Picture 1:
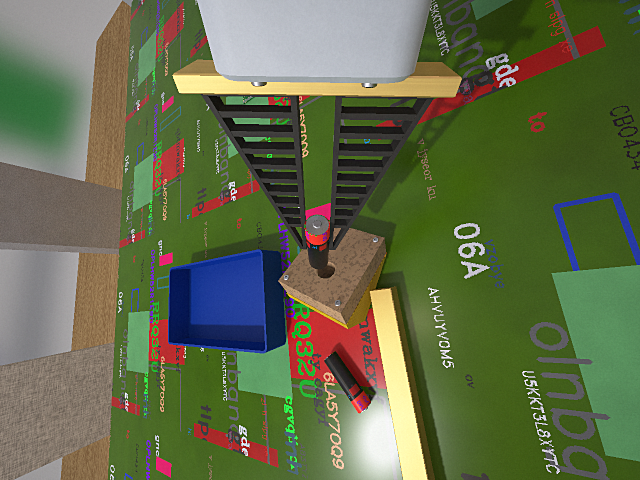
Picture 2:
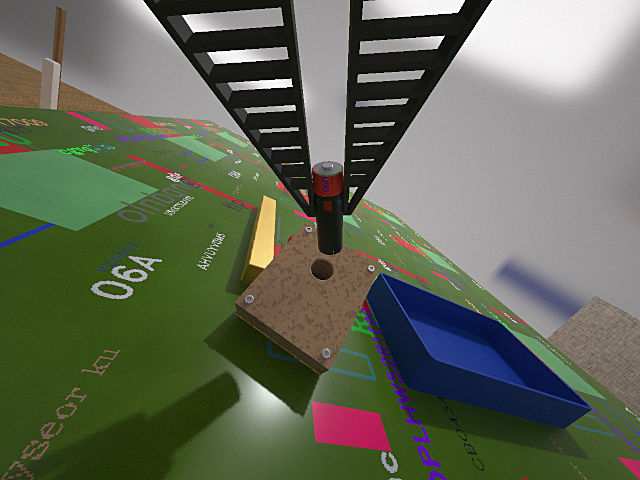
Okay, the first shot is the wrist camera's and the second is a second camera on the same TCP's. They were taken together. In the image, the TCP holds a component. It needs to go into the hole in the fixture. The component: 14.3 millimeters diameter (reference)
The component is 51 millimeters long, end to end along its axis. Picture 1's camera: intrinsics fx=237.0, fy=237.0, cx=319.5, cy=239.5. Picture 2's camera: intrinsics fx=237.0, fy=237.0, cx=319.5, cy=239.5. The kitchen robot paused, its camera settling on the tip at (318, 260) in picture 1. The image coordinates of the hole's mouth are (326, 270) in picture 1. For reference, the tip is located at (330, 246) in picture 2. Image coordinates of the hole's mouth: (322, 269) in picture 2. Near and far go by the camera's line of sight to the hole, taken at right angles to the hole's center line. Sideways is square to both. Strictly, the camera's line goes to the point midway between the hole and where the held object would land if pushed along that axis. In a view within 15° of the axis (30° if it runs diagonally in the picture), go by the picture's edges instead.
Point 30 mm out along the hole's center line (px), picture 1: (315, 247)
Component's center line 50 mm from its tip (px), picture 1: (317, 224)
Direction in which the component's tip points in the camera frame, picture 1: [0.01, 0.47, 0.88]
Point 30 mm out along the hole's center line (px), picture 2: (334, 244)
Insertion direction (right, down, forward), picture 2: [-0.21, 0.56, 0.81]
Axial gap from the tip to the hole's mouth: 20 mm
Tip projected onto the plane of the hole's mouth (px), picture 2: (322, 263)
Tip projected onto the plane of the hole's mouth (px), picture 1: (325, 274)
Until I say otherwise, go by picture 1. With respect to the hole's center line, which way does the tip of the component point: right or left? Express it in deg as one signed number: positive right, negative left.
-9
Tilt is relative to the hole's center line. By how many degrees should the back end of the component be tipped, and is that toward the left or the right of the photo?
9°, toward the left.
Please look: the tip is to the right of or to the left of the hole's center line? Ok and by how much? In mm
Left, 2 mm
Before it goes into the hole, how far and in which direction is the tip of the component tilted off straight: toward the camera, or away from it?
17° away from the camera
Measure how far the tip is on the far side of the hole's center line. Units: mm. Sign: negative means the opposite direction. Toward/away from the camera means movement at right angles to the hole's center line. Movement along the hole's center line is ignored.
-4
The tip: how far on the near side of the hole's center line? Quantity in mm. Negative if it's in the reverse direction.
4
